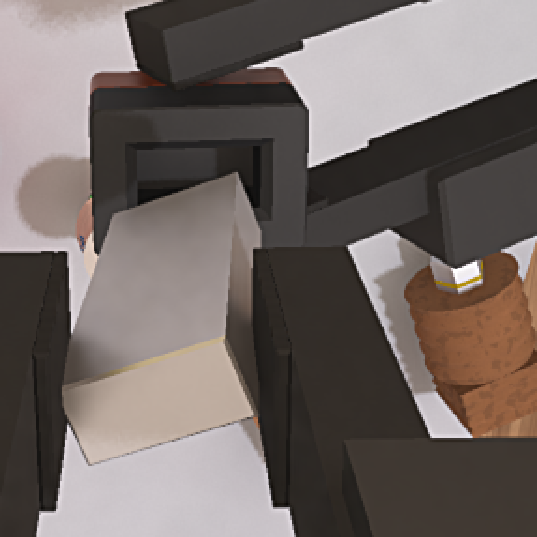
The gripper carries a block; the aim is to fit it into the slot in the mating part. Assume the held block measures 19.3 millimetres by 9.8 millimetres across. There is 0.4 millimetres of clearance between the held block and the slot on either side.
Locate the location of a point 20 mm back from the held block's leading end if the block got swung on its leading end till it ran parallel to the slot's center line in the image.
(198, 280)
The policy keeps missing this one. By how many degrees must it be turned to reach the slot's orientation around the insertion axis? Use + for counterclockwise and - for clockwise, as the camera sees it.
-21°
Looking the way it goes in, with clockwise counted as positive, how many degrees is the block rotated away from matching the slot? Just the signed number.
-21
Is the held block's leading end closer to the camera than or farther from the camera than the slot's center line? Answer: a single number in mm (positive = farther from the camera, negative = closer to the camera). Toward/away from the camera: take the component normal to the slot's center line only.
-1
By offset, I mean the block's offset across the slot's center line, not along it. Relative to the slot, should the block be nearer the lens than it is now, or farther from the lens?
Farther
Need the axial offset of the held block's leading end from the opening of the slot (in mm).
17
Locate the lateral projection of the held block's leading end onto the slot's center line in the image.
(209, 221)
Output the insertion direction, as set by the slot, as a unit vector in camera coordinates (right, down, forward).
[-0.04, -0.29, 0.96]
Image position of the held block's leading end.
(187, 221)
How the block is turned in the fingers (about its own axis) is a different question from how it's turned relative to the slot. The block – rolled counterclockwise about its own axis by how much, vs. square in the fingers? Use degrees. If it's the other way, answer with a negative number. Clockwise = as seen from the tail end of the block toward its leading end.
21
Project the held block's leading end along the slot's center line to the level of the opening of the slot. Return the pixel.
(179, 182)
